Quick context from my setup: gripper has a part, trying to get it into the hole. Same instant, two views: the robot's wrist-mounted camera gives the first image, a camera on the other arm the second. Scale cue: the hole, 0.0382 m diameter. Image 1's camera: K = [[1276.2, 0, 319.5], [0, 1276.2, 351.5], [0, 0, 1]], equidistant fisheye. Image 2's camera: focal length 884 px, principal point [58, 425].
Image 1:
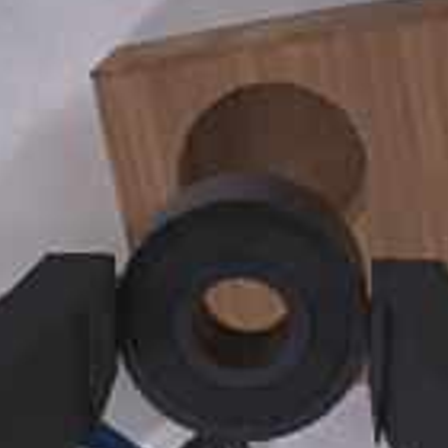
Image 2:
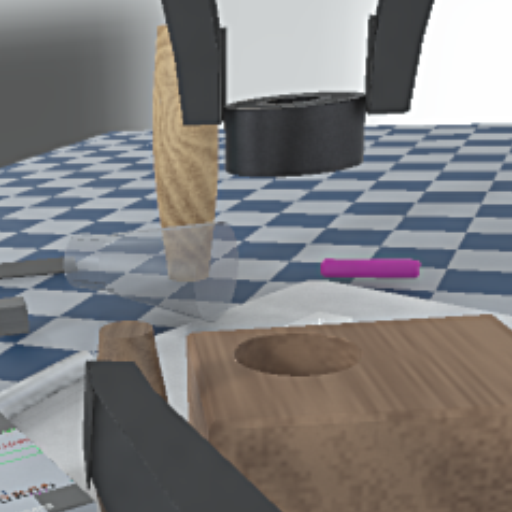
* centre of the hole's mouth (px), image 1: [273, 176]
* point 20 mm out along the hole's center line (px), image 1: [271, 201]
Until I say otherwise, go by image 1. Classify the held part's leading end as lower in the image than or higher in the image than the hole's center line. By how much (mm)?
lower, 4.0 mm
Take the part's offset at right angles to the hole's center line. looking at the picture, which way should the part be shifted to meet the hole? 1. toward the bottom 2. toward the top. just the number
2
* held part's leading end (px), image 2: [293, 164]
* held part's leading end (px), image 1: [248, 288]
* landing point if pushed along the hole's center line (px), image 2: [288, 357]
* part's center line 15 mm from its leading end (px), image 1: [242, 320]
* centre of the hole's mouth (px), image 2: [297, 352]
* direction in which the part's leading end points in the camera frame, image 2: [0.10, 0.91, 0.41]
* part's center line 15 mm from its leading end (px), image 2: [293, 108]
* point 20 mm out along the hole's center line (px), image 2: [299, 290]
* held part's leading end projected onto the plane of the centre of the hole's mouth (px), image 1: [260, 196]
